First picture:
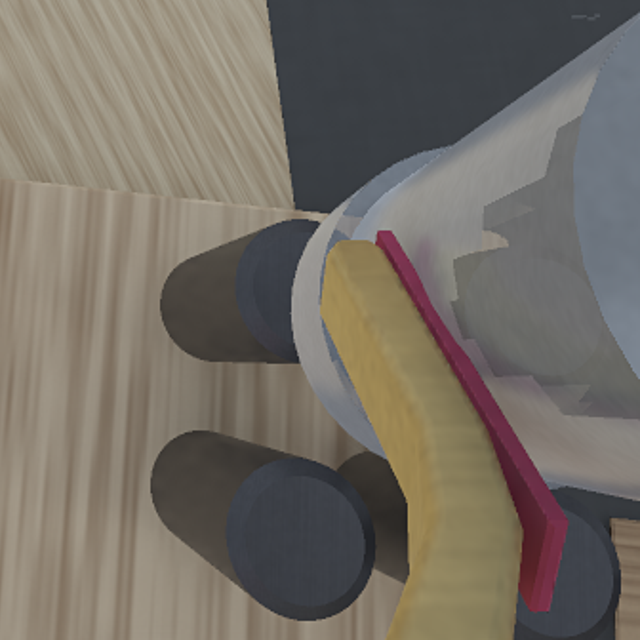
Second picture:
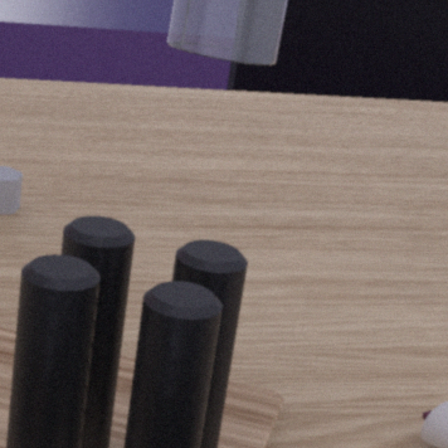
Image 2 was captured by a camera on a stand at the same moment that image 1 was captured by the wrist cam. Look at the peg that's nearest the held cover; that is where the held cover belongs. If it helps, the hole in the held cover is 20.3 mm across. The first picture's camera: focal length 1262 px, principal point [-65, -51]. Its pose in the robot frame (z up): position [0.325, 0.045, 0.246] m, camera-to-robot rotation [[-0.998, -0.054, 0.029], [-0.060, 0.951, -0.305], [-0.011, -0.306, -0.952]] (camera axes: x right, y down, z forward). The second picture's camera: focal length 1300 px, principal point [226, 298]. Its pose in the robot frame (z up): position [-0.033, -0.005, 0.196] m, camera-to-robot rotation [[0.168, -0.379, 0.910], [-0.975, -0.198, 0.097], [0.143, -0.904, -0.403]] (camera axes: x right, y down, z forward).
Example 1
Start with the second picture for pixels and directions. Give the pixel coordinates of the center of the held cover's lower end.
[221, 53]

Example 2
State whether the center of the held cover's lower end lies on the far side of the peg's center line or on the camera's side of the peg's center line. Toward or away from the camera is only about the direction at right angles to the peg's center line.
Far side

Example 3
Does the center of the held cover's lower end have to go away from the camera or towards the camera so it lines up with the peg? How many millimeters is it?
2.6 mm towards

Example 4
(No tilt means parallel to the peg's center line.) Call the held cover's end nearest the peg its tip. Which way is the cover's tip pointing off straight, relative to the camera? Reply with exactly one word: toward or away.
toward

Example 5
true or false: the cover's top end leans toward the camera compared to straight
false

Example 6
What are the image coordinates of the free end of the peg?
[212, 251]

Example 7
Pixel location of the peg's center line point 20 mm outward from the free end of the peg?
[223, 178]

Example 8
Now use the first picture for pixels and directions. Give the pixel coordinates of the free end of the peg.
[309, 289]

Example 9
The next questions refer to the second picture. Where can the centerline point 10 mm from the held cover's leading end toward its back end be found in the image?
[228, 12]

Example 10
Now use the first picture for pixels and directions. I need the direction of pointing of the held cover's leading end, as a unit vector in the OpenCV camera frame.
[0.13, 0.33, 0.94]

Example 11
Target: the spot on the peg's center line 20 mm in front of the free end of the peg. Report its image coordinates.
[355, 281]

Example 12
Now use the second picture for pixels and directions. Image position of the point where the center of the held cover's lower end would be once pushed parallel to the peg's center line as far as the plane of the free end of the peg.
[193, 244]

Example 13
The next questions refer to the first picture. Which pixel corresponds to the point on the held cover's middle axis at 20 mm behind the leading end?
[501, 309]

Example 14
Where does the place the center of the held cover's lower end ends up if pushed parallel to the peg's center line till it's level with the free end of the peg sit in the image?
[296, 331]

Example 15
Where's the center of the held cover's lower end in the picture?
[438, 322]

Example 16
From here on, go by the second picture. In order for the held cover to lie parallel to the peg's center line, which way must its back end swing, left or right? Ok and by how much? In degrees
2 deg left

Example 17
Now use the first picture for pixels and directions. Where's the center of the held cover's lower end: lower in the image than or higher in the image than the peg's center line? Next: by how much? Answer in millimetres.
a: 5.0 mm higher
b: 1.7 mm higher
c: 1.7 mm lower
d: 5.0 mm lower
d

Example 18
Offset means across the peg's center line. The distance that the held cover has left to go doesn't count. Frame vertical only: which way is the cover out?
Toward the bottom

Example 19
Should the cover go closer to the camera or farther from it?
Farther

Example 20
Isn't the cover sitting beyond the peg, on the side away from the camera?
No
